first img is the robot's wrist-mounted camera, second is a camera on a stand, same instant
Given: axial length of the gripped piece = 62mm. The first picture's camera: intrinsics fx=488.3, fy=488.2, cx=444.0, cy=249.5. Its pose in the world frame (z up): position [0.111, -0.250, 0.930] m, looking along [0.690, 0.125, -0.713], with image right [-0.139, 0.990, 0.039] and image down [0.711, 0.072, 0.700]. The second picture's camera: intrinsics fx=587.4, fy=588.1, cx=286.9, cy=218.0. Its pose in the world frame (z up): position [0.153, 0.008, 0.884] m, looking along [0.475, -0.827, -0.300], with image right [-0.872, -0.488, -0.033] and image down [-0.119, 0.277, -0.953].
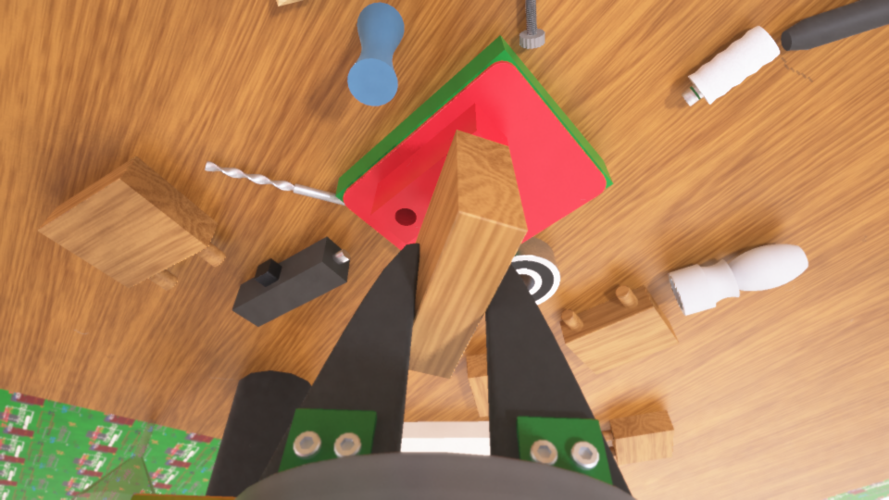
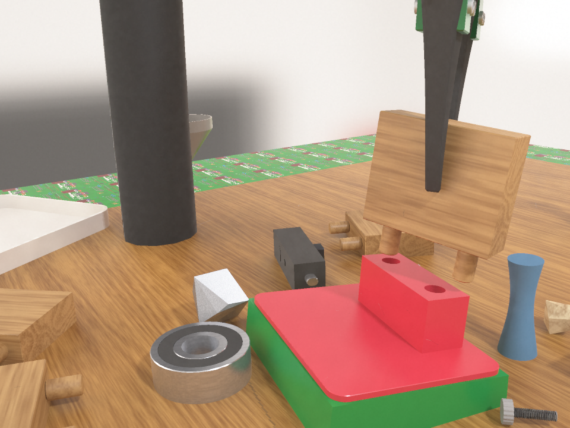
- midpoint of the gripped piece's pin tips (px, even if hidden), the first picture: (452, 191)
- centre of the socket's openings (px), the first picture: (438, 192)
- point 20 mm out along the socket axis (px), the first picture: (436, 223)
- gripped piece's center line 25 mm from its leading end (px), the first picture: (453, 228)
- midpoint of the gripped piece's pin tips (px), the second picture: (423, 265)
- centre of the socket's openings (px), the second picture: (411, 274)
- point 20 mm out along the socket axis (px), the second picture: (416, 231)
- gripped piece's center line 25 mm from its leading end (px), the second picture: (434, 210)
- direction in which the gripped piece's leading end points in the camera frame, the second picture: [-0.11, 0.95, 0.30]
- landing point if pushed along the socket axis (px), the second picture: (421, 280)
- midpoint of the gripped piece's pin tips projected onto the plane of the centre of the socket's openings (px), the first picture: (452, 180)
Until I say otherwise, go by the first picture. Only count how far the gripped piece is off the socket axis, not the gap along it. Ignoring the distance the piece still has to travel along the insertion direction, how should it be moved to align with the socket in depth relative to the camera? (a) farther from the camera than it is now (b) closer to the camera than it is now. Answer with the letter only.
a
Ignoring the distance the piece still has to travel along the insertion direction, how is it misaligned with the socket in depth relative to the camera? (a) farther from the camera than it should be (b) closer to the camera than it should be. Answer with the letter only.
b
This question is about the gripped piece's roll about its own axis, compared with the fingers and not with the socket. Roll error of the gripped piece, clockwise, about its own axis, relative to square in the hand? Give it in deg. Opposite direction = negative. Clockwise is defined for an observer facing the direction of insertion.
17.3
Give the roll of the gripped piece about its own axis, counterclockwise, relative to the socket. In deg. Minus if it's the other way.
29.4
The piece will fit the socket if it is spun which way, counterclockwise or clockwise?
clockwise
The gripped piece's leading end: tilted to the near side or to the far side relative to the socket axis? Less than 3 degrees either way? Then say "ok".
far side
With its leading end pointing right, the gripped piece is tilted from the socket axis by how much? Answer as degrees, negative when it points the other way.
-0.8
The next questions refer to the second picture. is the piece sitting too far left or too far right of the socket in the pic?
too far right
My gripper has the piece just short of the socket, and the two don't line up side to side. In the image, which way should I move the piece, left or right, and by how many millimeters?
Left, 4.8 mm
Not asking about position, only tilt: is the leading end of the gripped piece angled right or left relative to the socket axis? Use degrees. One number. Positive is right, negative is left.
-3.9
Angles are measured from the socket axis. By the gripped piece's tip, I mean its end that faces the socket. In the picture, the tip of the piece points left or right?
left
